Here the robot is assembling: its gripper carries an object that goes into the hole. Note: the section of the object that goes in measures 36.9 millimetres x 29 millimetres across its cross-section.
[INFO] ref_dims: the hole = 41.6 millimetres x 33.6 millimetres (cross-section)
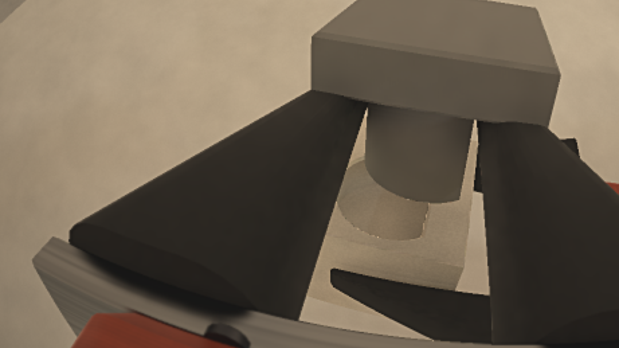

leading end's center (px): [427, 165]
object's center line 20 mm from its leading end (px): [435, 106]
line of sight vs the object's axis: 55°
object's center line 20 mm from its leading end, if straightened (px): [439, 111]
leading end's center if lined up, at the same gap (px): [404, 132]
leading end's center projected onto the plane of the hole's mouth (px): [414, 225]

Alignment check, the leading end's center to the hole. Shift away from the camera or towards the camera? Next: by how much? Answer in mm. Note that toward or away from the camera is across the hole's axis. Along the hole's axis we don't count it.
away, 13.6 mm

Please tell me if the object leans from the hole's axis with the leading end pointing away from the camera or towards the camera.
towards

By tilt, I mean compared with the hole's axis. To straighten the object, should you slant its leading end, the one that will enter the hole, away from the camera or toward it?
away
